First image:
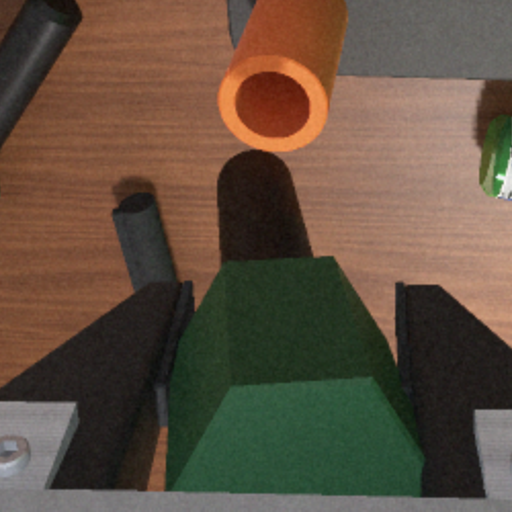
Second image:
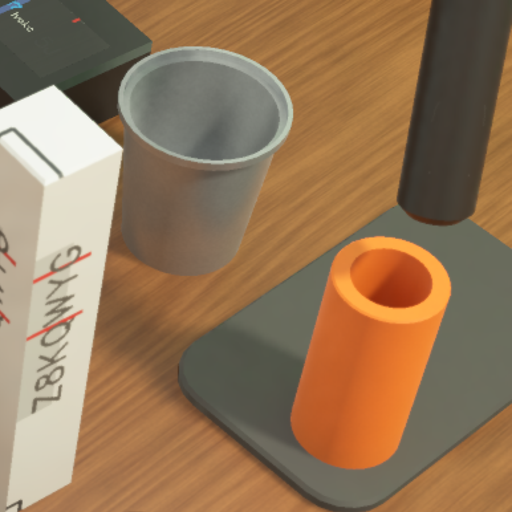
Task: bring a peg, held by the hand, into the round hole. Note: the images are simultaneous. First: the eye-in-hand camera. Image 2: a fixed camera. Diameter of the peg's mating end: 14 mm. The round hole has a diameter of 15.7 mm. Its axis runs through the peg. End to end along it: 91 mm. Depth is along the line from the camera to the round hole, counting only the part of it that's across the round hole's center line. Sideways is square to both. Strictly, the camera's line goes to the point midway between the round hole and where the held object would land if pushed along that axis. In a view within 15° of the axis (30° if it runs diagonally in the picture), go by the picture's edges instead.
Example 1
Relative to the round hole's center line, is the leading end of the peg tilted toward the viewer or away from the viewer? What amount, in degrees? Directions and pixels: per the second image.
19 degrees toward
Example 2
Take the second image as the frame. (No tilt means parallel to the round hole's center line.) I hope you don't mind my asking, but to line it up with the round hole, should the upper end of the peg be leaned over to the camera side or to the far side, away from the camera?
Camera side
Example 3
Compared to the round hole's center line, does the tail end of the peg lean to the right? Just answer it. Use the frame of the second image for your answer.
No
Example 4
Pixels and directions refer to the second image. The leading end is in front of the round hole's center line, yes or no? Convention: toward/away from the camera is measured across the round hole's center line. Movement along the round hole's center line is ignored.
Yes
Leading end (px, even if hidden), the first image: (254, 182)
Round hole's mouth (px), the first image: (272, 105)
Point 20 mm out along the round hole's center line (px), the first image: (255, 159)
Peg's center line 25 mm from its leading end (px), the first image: (262, 233)
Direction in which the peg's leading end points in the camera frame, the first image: [-0.09, -0.17, 0.98]
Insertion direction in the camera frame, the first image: [0.14, -0.42, 0.90]
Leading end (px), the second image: (433, 214)
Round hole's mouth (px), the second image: (391, 278)
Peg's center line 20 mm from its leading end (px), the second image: (453, 111)
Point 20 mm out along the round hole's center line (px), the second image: (414, 203)
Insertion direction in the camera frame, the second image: [-0.04, 0.67, 0.75]
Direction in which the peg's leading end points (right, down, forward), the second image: [-0.05, 0.88, 0.47]
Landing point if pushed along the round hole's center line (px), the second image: (408, 292)
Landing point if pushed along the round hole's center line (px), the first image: (272, 124)
